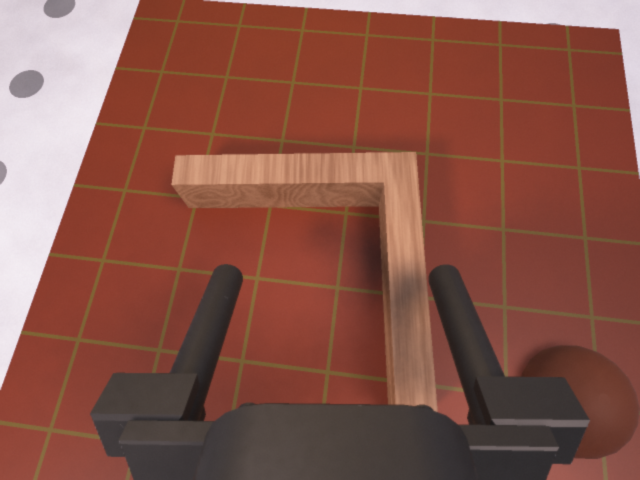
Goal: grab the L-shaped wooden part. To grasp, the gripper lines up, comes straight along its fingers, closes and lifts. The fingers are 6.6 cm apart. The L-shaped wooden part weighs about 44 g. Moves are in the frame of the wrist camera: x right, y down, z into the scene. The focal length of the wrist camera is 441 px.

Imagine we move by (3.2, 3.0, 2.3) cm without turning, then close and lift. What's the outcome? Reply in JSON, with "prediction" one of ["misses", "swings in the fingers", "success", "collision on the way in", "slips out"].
{"prediction": "success"}

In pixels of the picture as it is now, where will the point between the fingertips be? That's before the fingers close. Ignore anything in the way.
(412, 344)

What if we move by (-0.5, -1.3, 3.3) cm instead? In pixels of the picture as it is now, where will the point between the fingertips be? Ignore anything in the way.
(321, 240)
